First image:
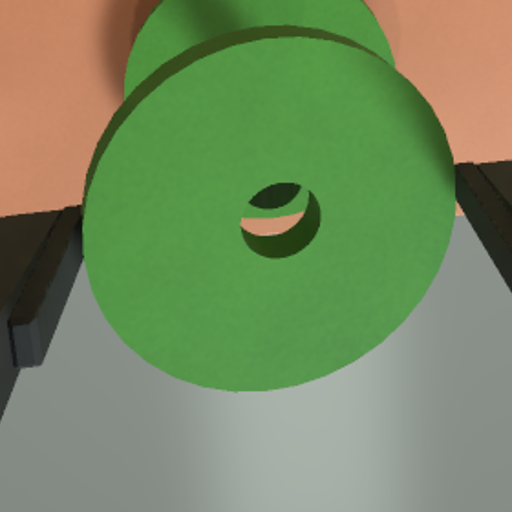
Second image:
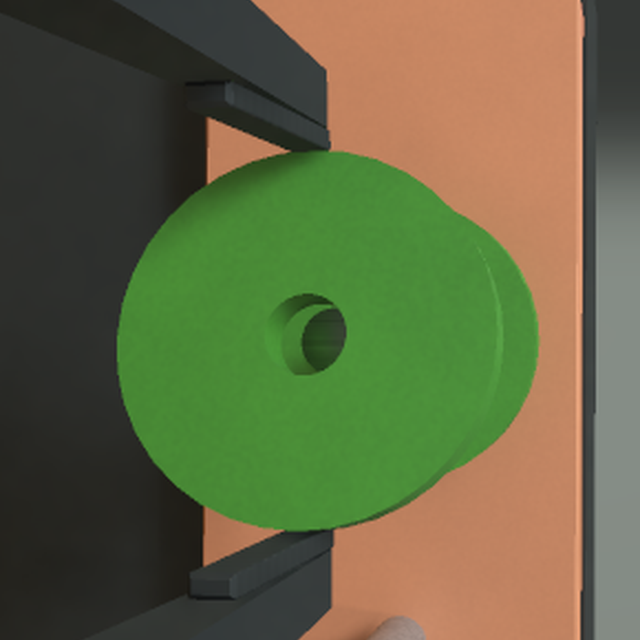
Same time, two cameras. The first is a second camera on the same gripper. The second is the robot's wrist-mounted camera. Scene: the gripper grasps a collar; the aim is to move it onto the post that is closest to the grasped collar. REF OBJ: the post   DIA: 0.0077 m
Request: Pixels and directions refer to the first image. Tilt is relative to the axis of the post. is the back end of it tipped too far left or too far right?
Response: right
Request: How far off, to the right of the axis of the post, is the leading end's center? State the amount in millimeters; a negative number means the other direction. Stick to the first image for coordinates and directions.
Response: 0.0
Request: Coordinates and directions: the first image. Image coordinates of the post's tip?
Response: x=269, y=178
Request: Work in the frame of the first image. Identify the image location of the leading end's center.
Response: x=270, y=199
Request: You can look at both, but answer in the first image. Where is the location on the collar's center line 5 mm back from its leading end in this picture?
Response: x=280, y=219
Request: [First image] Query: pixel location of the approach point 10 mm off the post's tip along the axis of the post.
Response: x=272, y=217
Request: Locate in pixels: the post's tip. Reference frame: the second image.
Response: x=335, y=342
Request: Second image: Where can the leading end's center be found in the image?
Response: x=320, y=343
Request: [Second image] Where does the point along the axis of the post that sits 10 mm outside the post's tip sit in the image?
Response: x=309, y=343
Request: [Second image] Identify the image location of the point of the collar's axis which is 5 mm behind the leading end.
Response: x=306, y=335
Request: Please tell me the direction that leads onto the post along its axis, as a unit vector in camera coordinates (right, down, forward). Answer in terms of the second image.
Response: [0.06, 0.01, 1.00]
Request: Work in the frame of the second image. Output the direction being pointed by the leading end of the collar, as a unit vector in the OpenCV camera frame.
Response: [0.06, 0.19, 0.98]
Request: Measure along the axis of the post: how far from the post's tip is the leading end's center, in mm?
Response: 5.7 mm
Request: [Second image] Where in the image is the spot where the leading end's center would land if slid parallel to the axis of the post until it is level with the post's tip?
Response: x=334, y=342
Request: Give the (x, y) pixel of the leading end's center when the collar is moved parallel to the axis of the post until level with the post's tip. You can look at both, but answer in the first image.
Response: x=269, y=178
